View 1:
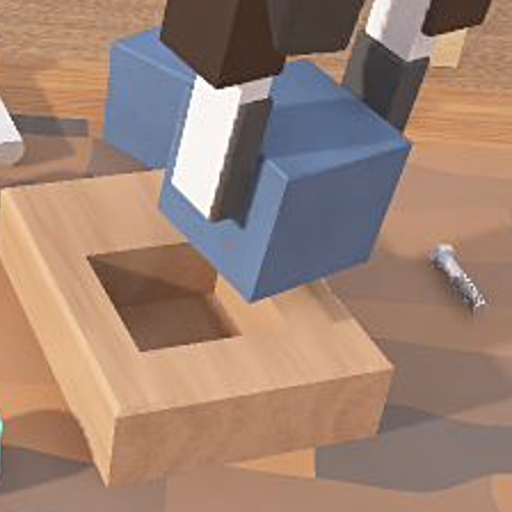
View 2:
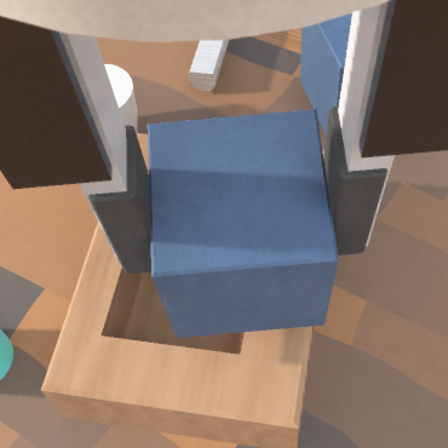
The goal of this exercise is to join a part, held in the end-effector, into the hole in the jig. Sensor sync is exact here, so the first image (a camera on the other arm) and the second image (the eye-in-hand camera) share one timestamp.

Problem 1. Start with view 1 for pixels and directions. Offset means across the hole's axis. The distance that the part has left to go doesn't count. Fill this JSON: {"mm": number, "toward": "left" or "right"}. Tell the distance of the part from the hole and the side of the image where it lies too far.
{"mm": 17.7, "toward": "right"}
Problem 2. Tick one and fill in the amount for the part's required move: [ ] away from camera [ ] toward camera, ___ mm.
Toward camera, 9.6 mm
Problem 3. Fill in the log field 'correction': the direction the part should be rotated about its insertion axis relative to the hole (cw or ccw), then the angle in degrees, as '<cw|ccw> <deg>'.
cw 14
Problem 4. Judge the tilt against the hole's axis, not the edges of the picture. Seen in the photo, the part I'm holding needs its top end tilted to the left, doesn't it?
Yes
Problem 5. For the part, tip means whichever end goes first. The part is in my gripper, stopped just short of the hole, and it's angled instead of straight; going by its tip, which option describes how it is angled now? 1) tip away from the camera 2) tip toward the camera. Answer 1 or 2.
1
